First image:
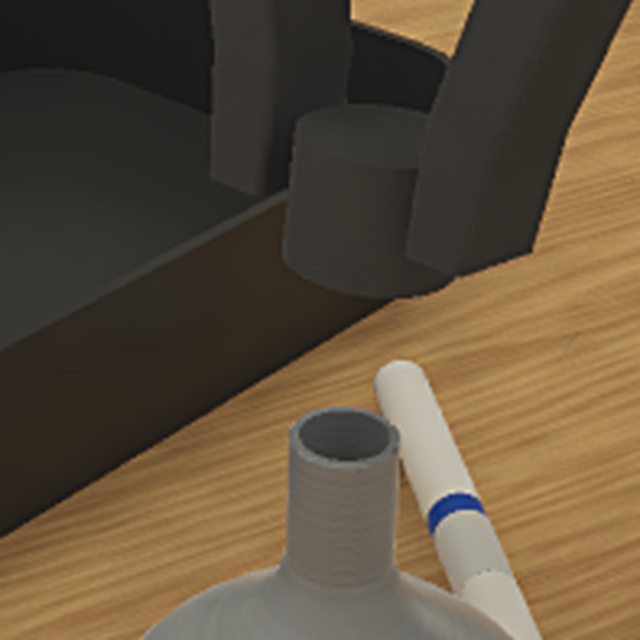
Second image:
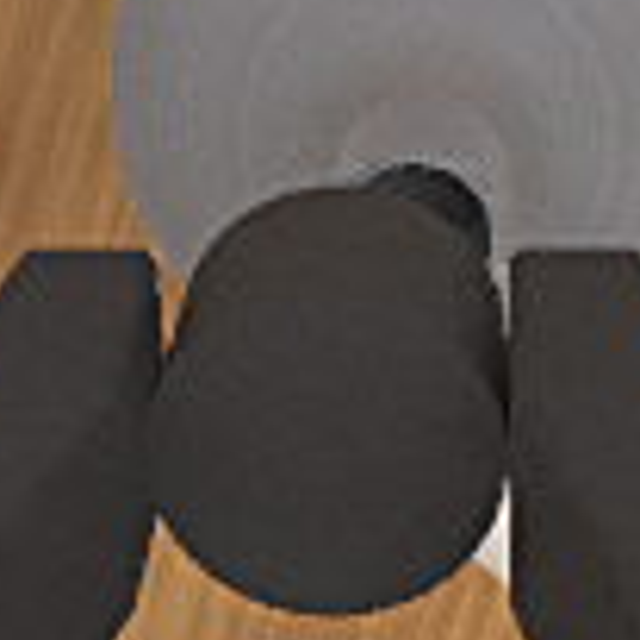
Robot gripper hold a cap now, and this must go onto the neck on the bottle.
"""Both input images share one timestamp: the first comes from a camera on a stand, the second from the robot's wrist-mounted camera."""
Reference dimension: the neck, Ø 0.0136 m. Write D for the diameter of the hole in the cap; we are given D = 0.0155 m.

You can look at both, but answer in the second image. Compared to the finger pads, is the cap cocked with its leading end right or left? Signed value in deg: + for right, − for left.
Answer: 0.0
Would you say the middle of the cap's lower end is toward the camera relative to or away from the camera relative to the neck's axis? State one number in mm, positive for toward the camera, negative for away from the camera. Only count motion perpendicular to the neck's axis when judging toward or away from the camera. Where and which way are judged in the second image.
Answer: +0.7
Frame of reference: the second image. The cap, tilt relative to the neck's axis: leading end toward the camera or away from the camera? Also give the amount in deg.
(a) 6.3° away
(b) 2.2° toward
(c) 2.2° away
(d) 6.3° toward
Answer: d
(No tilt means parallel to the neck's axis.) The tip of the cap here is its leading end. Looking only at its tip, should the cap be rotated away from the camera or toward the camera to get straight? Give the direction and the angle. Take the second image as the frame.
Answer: Away from the camera, 6.3°
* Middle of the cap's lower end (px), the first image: (369, 262)
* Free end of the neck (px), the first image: (344, 435)
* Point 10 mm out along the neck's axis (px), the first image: (347, 363)
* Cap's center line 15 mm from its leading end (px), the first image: (384, 140)
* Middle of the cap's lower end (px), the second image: (344, 337)
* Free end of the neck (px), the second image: (415, 239)
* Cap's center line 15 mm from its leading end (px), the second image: (327, 455)
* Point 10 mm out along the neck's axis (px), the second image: (410, 281)
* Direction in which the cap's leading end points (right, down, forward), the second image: [0.00, -0.43, 0.90]
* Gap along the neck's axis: 25.4 mm
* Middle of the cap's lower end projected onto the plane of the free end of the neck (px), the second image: (367, 222)
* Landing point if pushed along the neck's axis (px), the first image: (361, 450)
